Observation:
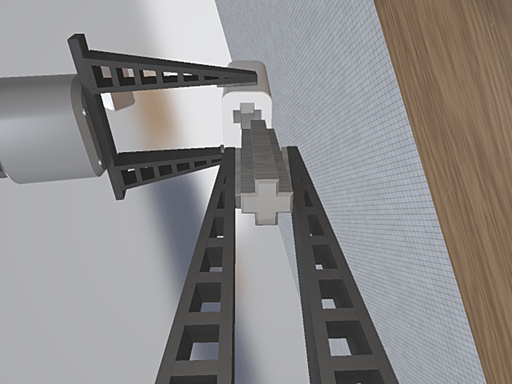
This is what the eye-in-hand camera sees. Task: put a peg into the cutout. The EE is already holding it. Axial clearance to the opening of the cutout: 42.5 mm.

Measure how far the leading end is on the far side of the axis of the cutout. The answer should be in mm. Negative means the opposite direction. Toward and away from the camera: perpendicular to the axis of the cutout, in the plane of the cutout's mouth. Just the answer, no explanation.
-7
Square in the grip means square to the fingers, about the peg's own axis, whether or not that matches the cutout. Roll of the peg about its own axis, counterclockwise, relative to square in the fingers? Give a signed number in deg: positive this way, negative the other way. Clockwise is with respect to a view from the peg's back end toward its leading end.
0
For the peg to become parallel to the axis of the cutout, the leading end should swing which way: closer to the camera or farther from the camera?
Closer
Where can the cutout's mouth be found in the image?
(247, 116)
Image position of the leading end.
(257, 135)
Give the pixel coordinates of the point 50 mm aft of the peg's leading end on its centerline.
(262, 171)
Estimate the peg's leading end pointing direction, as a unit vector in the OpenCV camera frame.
[-0.03, -0.44, 0.90]
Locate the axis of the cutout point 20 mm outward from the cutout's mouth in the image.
(248, 130)
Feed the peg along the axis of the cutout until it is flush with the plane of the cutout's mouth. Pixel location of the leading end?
(255, 105)
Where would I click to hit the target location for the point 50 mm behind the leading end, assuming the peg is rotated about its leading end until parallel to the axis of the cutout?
(262, 189)
